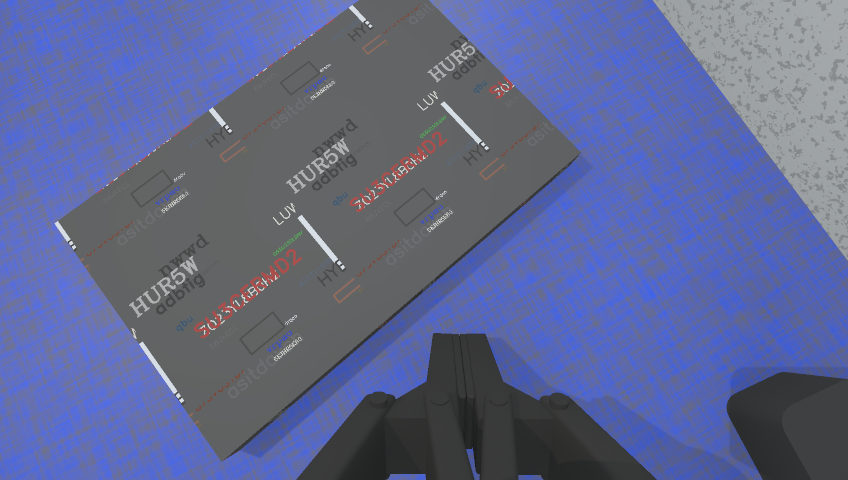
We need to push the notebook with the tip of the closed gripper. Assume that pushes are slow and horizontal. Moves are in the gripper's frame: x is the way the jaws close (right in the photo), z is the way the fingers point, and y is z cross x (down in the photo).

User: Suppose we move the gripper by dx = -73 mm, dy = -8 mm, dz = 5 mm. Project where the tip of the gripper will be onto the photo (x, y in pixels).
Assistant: (240, 326)

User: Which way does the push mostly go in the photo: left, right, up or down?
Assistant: left

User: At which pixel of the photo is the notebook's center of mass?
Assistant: (325, 193)

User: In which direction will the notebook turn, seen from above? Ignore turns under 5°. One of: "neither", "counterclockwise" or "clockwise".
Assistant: clockwise

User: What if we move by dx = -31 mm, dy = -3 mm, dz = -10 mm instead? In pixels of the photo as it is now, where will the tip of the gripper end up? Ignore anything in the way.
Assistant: (358, 367)
